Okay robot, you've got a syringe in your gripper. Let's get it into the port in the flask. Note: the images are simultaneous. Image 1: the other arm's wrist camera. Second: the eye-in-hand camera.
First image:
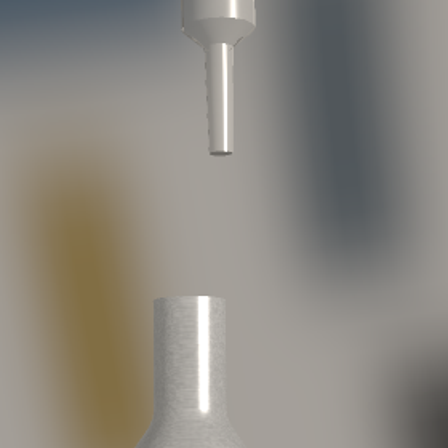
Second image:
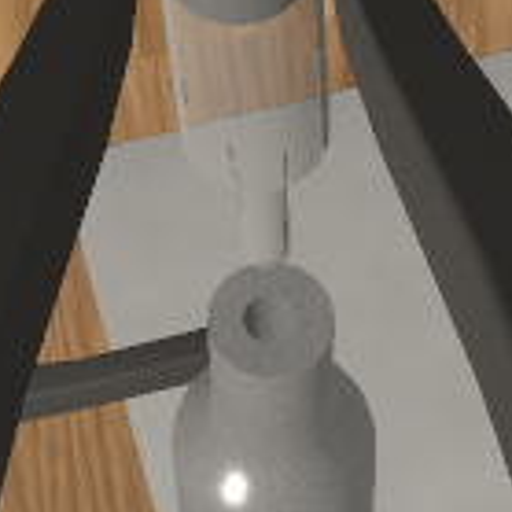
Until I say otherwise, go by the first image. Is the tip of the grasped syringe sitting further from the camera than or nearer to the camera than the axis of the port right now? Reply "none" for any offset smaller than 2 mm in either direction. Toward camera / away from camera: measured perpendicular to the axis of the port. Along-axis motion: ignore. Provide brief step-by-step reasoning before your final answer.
The first image: tip at [220, 153], port at [189, 300]
The second image: tip at [267, 249], port at [270, 318]
Let g be the gap along the axis, d the offset away from the first image's camera, and s the offset to the right in the first image
s ≈ 5.3 mm
In the first image it looks 24.0 mm out along the axis: 0.99 g - 0.12 d = 24.0
In the second image it looks -0.2 mm across the axis (right is positive): 1.0 d + 0.05 s = -0.2
Solving: g = 24.2 mm, d = -0.5 mm
=> none

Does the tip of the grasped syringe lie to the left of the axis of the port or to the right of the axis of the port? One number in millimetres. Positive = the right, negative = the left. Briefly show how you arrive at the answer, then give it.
Tip at [220, 153], port at [189, 300]
Gap along the axis ≈ 24.1 mm
Pushed straight in, it lands at [221, 299]
Its miss has a component of 32.3 px to the right
Scale that way ≈ 6.04 px/mm
Offset = 32.3 / 6.04 = 5.3 mm
=> +5.3

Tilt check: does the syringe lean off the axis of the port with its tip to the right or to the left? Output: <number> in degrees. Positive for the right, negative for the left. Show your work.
Tip at [220, 153]
20 mm back along its center line: [218, 29]
If it were straight, that would be at [220, 31]
The difference has a component of 1.8 px to the left
At about 6.09 px/mm, that's 1.8 / 6.09 = 0.3 mm
Its back end leans asin(0.3 / 20) = 1° that way, so its tip points to the right
=> +1
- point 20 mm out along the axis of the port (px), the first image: [188, 179]
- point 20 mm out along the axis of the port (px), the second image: [268, 216]
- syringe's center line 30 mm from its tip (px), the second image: [248, 61]
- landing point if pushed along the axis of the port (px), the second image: [270, 371]
